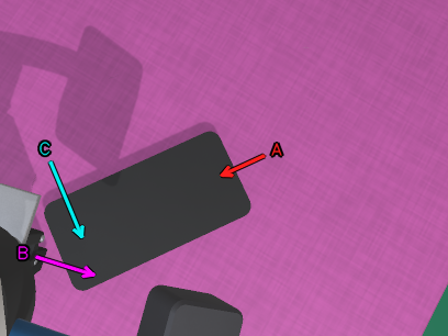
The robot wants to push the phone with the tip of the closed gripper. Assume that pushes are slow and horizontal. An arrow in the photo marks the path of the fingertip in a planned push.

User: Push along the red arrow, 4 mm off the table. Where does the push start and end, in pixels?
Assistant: From (263, 156) to (222, 175)

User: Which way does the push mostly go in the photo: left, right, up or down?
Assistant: left

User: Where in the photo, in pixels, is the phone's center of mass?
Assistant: (147, 208)

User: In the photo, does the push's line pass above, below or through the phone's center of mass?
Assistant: Through it

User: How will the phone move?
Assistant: It slides along with almost no turn.
